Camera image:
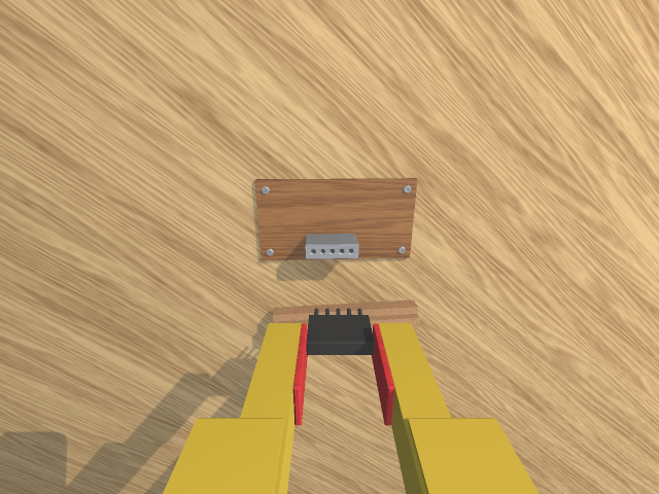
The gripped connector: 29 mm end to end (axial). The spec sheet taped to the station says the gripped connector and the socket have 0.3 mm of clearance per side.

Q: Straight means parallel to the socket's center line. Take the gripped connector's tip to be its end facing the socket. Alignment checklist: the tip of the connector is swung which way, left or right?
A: right

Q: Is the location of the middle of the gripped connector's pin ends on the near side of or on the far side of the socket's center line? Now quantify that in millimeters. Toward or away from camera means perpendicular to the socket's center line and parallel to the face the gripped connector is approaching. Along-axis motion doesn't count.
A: far side, 18 mm

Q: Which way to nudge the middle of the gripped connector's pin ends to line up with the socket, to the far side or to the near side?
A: near side
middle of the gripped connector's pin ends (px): [338, 309]
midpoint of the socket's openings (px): [332, 251]
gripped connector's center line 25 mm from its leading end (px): [339, 343]
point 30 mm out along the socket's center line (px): [336, 275]
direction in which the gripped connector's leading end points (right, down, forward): [0.00, -0.35, 0.94]
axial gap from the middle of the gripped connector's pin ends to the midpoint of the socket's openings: 29 mm
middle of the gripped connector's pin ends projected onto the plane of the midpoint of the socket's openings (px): [334, 282]
